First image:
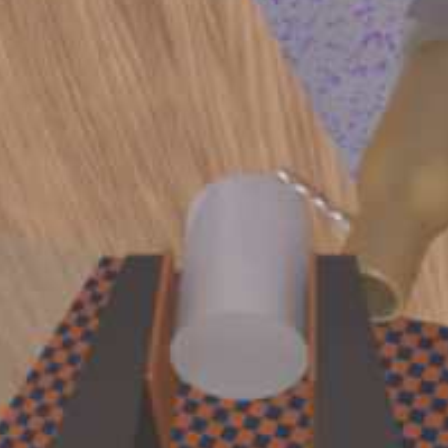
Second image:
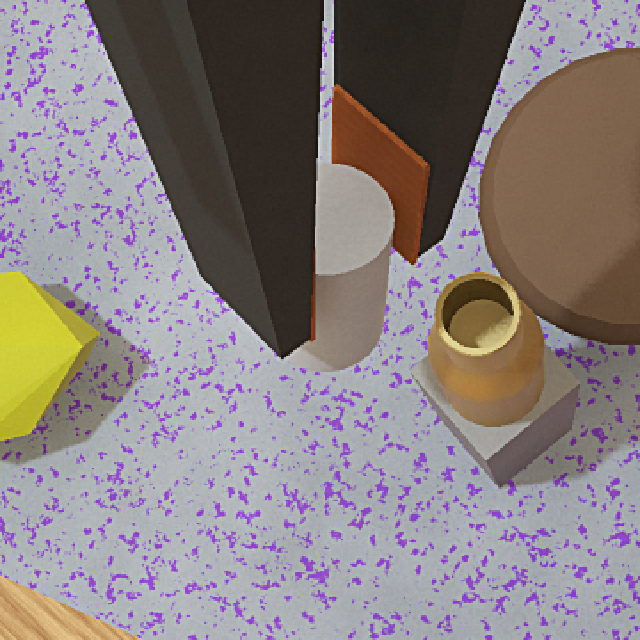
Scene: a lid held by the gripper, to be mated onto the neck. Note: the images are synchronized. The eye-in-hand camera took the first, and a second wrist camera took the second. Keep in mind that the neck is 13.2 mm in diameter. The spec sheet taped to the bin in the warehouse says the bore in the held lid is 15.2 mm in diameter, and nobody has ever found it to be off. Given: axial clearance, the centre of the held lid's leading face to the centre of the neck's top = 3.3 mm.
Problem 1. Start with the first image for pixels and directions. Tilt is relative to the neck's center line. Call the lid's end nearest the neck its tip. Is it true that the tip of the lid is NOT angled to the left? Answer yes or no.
no
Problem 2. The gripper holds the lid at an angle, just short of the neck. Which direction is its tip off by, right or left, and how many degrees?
Left, 17 degrees
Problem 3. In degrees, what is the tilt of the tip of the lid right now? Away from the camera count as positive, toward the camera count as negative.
+13°
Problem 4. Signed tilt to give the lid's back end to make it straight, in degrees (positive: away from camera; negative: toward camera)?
+13°
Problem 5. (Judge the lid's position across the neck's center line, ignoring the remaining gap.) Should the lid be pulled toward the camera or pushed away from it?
pushed
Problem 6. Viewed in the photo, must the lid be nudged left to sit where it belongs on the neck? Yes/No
No
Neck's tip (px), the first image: (365, 295)
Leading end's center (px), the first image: (249, 220)
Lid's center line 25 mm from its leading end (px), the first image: (239, 348)
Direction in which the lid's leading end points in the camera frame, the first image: [0.00, -0.69, 0.72]
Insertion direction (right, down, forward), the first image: [0.35, -0.72, 0.60]
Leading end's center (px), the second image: (324, 320)
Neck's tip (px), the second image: (477, 313)
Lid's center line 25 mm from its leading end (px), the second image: (326, 224)
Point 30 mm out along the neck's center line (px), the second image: (464, 261)
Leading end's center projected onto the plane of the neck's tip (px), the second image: (328, 325)
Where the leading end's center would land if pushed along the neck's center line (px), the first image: (257, 205)
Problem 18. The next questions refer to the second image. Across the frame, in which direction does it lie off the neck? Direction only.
left
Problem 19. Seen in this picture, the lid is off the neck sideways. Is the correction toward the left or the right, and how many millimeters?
Toward the right, 23.0 mm
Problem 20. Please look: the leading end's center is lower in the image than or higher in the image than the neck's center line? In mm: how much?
Lower, 0.8 mm
